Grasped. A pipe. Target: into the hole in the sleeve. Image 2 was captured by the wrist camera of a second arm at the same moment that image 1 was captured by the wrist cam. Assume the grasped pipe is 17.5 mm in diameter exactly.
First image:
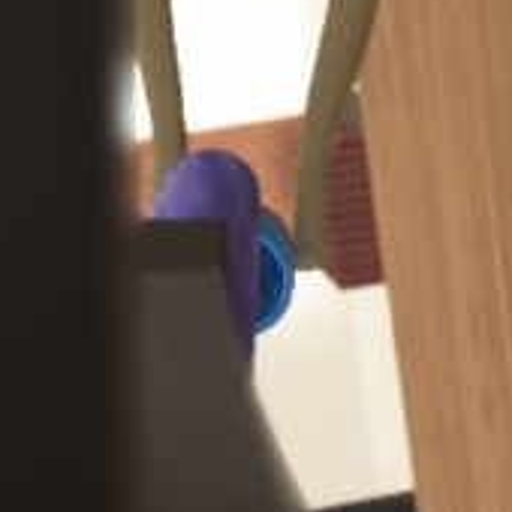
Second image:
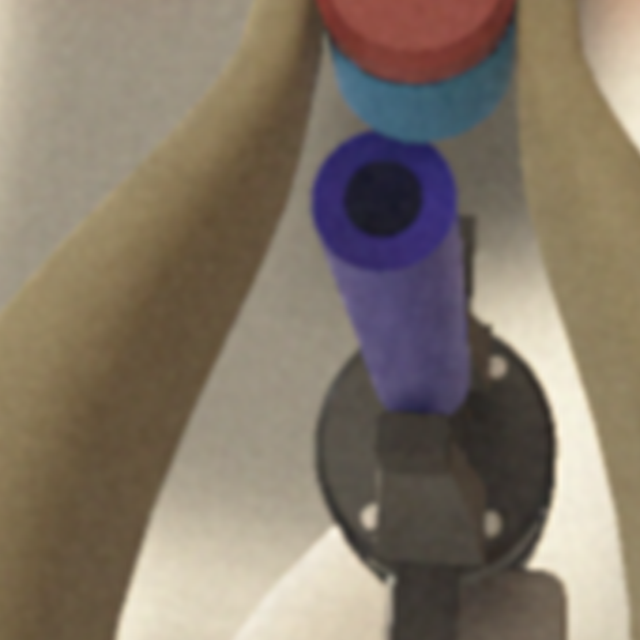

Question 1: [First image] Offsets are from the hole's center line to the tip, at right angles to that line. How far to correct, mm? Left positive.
-4 mm
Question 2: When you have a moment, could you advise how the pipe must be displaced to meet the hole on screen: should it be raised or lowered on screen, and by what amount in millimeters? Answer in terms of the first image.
Lowered, 17 mm
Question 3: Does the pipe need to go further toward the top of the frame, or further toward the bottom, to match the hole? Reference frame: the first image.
Further toward the bottom
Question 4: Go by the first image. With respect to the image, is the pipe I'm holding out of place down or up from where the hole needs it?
up
